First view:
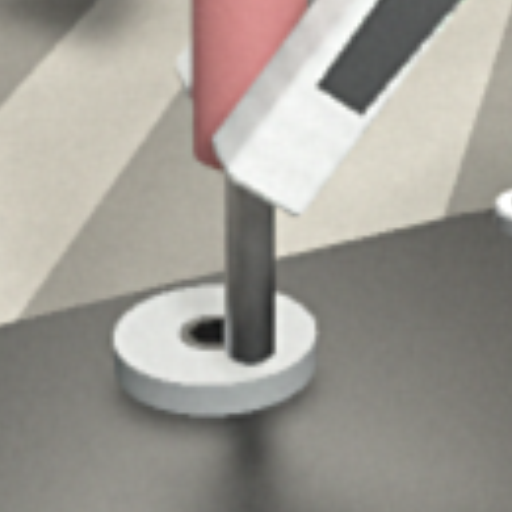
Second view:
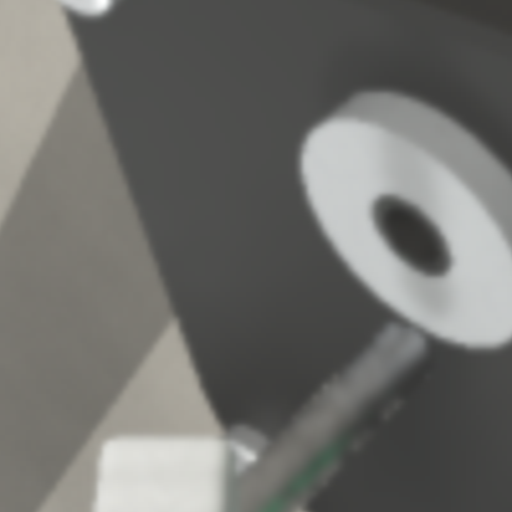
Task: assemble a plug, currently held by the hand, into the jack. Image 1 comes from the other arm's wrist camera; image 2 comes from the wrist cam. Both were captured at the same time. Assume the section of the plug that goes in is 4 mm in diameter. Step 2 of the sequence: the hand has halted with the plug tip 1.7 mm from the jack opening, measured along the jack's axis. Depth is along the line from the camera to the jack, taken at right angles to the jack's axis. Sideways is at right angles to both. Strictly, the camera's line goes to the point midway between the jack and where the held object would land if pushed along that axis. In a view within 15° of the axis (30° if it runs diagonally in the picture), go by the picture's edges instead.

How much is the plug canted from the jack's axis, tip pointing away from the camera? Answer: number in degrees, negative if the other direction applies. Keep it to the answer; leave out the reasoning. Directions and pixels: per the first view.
0
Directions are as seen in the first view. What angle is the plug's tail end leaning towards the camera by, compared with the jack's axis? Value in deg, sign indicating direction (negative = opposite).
0
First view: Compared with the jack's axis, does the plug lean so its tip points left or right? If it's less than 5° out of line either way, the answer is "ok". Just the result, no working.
ok
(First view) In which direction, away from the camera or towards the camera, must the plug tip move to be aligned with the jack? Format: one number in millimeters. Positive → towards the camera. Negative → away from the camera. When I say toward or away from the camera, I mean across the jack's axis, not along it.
-7.3
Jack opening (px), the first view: x=215, y=332
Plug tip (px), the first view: x=250, y=357
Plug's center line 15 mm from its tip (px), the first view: x=249, y=185
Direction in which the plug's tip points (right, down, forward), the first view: [-0.02, 0.95, 0.30]
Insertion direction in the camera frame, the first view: [-0.01, 0.95, 0.30]
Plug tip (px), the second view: x=413, y=342
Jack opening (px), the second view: x=411, y=235
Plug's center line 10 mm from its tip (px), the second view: x=307, y=452
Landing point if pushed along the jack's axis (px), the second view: x=431, y=325
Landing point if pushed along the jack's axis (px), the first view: x=250, y=376
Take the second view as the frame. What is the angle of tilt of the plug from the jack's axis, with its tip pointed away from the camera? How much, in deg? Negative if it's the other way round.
0
